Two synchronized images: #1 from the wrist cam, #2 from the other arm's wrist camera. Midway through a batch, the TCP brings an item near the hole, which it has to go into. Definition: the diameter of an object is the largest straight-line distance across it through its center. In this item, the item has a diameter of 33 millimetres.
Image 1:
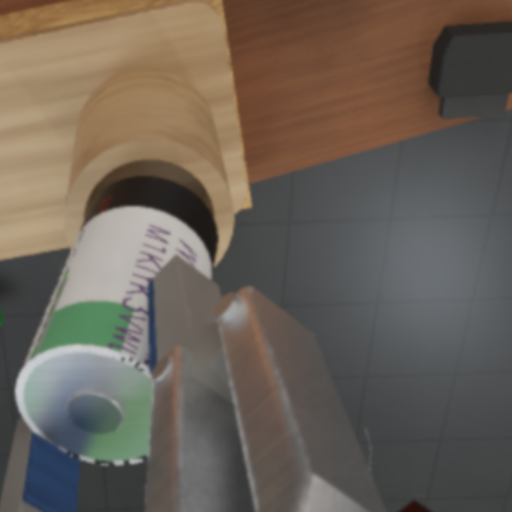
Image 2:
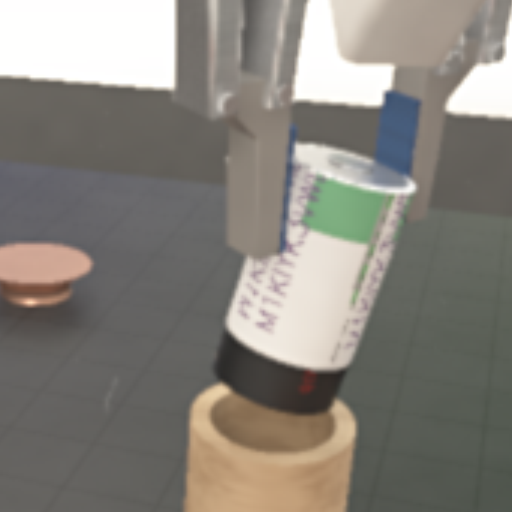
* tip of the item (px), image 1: (151, 233)
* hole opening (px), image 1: (149, 221)
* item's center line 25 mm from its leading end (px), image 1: (131, 296)
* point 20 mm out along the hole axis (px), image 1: (150, 257)
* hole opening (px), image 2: (272, 418)
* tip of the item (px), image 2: (272, 384)
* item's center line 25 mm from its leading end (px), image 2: (302, 299)
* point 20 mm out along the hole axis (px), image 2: (278, 353)
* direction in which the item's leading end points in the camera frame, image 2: [-0.23, 0.89, 0.39]
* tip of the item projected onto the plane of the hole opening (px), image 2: (268, 422)
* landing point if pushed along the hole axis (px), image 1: (150, 214)

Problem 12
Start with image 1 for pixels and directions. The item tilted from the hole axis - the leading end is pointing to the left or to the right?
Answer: right

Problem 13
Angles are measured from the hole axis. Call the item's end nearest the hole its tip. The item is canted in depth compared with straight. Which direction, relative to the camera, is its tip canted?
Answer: Toward the camera

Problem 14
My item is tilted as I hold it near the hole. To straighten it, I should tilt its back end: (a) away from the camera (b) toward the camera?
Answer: b

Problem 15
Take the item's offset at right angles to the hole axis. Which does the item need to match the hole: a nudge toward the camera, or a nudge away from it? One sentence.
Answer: It needs a nudge away from the camera.
